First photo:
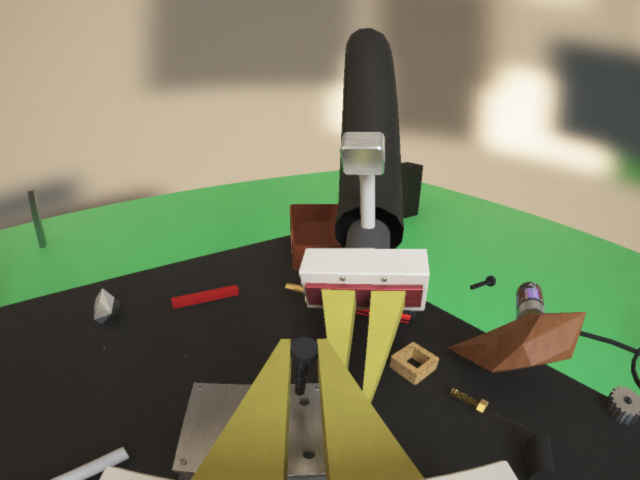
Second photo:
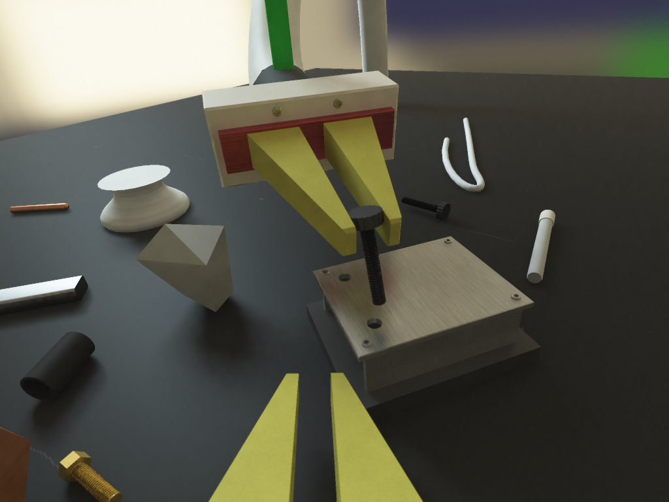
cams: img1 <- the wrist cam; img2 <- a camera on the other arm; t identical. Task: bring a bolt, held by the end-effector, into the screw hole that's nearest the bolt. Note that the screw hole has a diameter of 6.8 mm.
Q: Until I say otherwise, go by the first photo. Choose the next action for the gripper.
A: Swing the bolt's top 4° left and 9° to the far side, pivoting on its bottom. Move the bolt 2.9 mm right and 0.9 mm to the far side. Then guide it straight in.
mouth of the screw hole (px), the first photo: [304, 401]
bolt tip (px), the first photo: [299, 391]
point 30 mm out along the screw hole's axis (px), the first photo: [304, 367]
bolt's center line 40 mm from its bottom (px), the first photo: [304, 349]
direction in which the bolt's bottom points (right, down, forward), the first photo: [-0.11, 0.85, 0.51]
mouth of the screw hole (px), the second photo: [374, 323]
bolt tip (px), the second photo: [379, 302]
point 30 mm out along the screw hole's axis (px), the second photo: [372, 266]
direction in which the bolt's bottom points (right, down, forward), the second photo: [0.19, 0.90, 0.40]
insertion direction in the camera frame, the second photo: [0.07, 0.85, 0.52]
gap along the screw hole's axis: 10.4 mm
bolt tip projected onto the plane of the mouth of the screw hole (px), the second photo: [379, 320]
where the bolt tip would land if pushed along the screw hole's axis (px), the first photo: [299, 402]
